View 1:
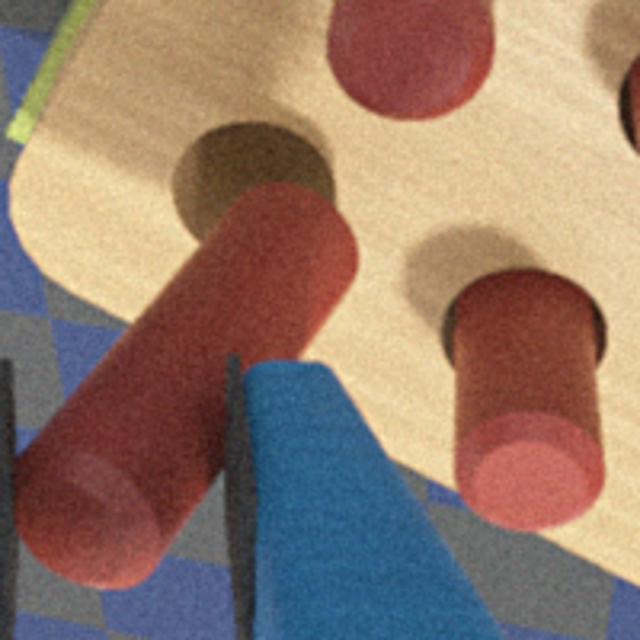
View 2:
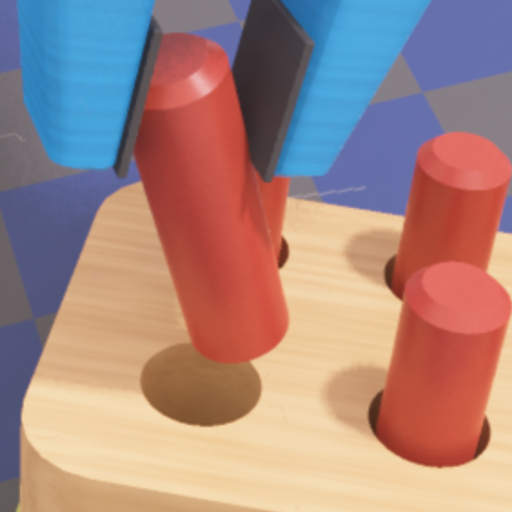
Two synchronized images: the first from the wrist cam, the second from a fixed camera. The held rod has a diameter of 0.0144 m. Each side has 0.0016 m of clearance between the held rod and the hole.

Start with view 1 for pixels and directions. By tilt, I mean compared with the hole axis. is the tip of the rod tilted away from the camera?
no
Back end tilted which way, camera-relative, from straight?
Away from the camera.
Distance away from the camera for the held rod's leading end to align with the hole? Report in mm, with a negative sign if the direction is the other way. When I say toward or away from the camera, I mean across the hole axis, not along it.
1
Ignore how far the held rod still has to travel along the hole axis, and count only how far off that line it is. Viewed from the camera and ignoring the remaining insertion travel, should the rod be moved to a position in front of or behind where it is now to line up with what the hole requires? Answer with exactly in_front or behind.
behind
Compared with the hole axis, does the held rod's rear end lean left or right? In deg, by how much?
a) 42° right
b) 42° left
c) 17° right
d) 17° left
d
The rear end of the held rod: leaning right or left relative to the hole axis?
left
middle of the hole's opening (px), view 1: [254, 194]
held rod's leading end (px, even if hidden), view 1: [299, 236]
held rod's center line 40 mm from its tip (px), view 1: [122, 464]
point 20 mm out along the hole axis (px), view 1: [232, 298]
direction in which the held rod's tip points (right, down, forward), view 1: [0.46, -0.45, 0.76]
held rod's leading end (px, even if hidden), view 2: [241, 334]
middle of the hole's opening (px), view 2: [201, 383]
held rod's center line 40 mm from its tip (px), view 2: [183, 119]
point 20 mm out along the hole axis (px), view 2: [213, 275]
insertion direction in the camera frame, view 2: [-0.09, 0.81, 0.58]
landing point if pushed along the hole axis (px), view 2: [236, 376]
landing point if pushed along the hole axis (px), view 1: [305, 196]
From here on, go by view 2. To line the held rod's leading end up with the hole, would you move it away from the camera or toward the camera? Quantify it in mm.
toward, 2 mm
